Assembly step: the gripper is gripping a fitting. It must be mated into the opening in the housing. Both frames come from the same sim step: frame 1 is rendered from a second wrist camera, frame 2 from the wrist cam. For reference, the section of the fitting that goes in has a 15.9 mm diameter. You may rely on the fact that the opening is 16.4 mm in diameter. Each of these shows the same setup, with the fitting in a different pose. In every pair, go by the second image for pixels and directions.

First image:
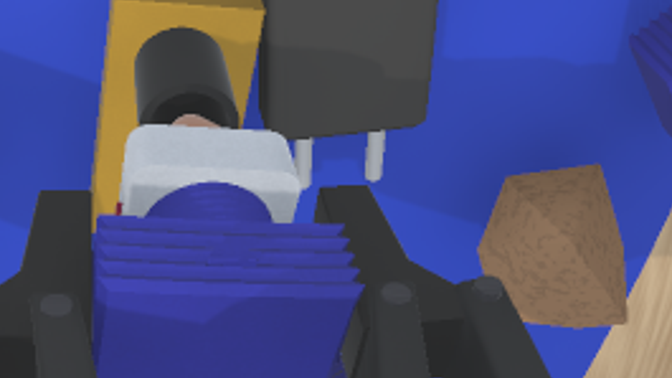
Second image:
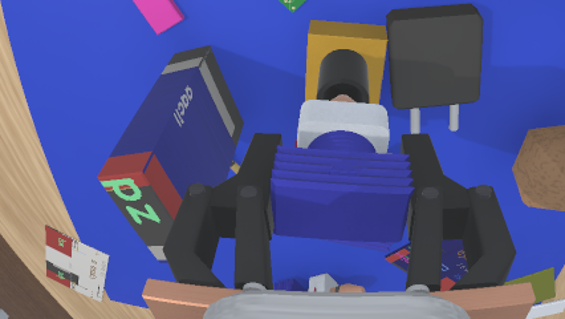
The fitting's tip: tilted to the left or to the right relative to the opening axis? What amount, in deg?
0°

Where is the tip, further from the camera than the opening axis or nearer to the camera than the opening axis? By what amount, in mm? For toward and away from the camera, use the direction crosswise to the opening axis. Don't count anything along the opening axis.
0 mm

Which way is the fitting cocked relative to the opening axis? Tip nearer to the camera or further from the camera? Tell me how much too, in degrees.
0°

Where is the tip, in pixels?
(342, 101)

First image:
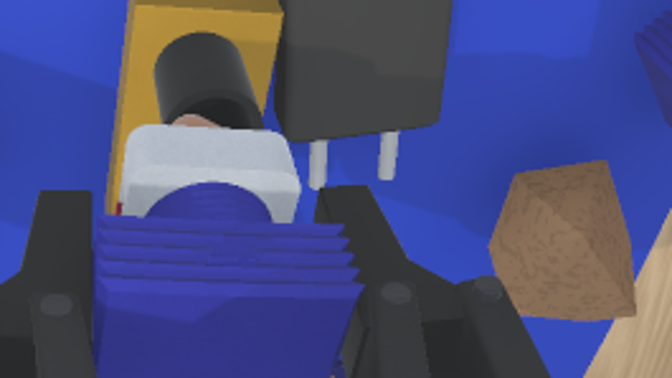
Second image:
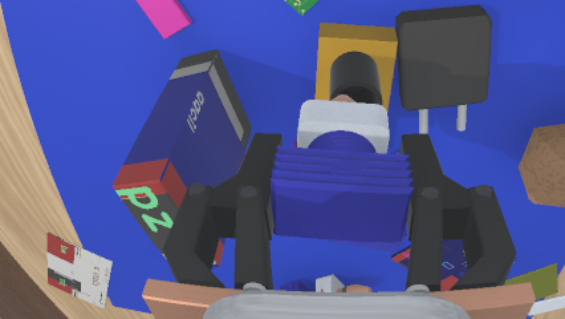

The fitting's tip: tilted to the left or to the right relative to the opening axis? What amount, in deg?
1° right

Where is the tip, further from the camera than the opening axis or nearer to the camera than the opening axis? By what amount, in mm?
1 mm nearer

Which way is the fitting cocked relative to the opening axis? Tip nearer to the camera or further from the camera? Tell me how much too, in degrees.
0°

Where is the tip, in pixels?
(342, 101)

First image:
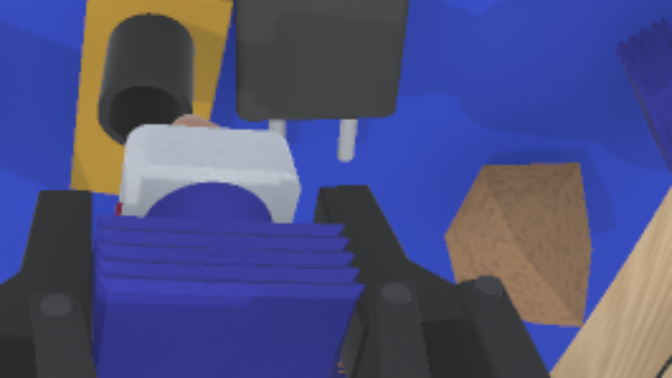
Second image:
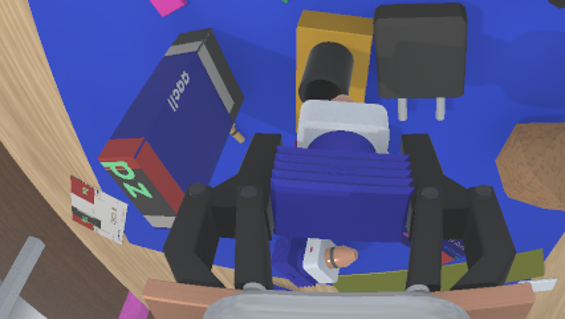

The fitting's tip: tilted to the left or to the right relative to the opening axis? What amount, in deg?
5° left

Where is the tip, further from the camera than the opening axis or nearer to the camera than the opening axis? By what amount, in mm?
7 mm nearer

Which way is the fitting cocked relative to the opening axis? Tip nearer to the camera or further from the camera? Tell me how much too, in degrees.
9° further

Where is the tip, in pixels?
(342, 101)

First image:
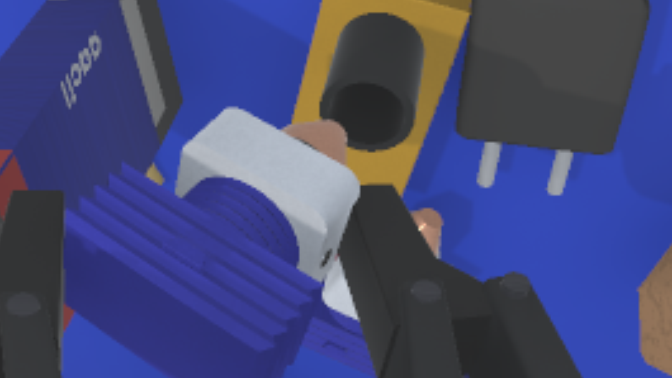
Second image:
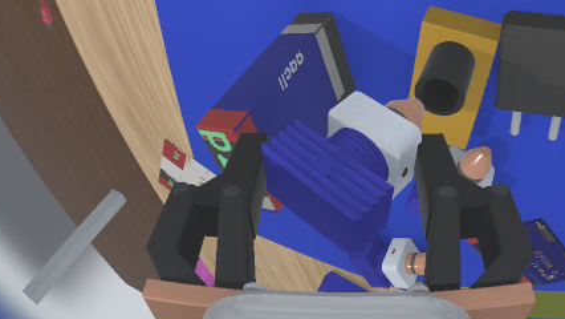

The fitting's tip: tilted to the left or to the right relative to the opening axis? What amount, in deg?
18° right

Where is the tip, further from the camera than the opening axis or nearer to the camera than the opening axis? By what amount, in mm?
2 mm nearer

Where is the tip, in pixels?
(417, 106)

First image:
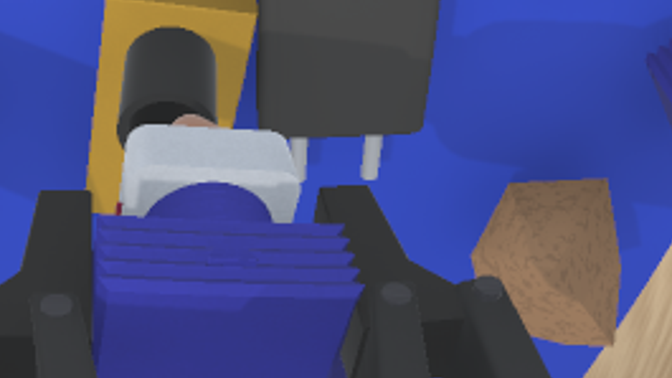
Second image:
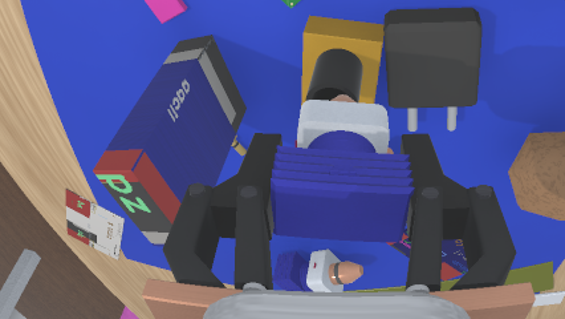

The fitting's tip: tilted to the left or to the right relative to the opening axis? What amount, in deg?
5° left

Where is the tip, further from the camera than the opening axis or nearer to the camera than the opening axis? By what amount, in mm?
3 mm nearer

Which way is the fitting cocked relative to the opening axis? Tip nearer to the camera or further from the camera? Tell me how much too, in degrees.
7° further

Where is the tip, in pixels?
(342, 101)
